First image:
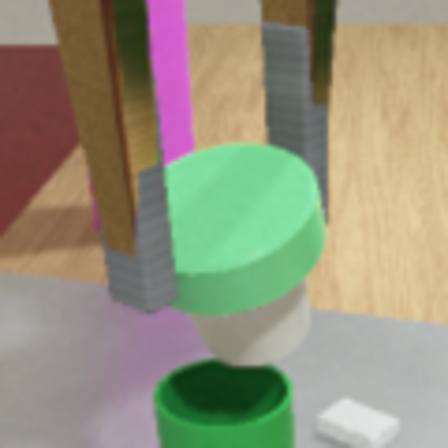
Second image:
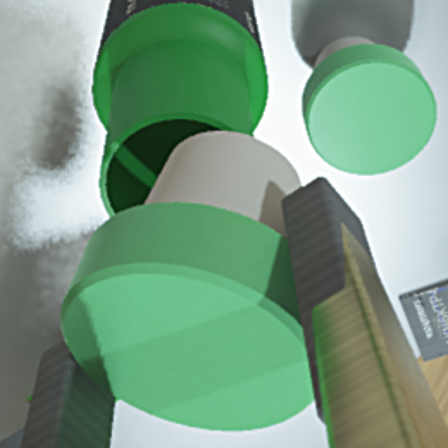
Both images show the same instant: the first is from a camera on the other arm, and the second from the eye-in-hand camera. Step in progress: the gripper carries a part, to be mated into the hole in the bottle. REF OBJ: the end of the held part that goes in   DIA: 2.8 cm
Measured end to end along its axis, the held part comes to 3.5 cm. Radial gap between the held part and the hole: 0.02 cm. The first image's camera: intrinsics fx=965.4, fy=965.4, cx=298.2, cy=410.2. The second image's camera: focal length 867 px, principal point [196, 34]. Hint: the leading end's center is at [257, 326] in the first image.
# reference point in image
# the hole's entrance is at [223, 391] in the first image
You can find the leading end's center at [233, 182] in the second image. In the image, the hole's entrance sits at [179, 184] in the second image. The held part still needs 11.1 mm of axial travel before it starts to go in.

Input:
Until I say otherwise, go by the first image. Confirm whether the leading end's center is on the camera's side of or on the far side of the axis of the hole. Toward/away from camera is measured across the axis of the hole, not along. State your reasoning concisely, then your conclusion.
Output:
The first image: leading end at [257, 326], hole at [223, 391]
The second image: leading end at [233, 182], hole at [179, 184]
Let g be the gap along the axis, d the offset away from the first image's camera, and s the offset to the right in the first image
s ≈ 8.2 mm
In the first image it looks 14.0 mm out along the axis: 0.86 g + 0.52 d - 0.01 s = 14.0
In the second image it looks -0.4 mm out along the axis: 0.53 g - 0.84 d + 0.14 s = -0.4
Solving: g = 11.0 mm, d = 8.8 mm
Answer: Far side
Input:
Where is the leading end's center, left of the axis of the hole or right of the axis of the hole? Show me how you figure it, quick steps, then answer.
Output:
Leading end at [257, 326], hole at [223, 391]
Gap along the axis ≈ 11.1 mm
Pushed straight in, it lands at [258, 369]
Its miss has a component of 36.1 px right
Scale that way ≈ 4.43 px/mm
Offset = 36.1 / 4.43 = 8.1 mm
Answer: Right
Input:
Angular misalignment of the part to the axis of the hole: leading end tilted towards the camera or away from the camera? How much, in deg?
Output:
Away, 17°
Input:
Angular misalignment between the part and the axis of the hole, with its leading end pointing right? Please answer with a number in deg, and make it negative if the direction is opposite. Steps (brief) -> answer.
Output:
Leading end at [257, 326]
30 mm back along its center line: [224, 221]
If it were straight, that would be at [251, 197]
The difference has a component of 28.5 px left
At about 4.91 px/mm, that's 28.5 / 4.91 = 5.8 mm
Its back end leans asin(5.8 / 30) = 11° that way, so its leading end points right
Answer: +11
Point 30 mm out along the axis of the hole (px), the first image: [215, 266]
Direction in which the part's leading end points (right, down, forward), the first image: [0.18, 0.63, 0.75]
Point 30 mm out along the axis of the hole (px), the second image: [178, 286]
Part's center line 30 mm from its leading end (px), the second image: [194, 327]
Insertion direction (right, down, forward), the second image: [-0.01, -0.38, 0.93]
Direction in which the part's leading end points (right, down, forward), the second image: [0.23, -0.59, 0.78]
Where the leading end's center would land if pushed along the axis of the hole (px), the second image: [230, 150]
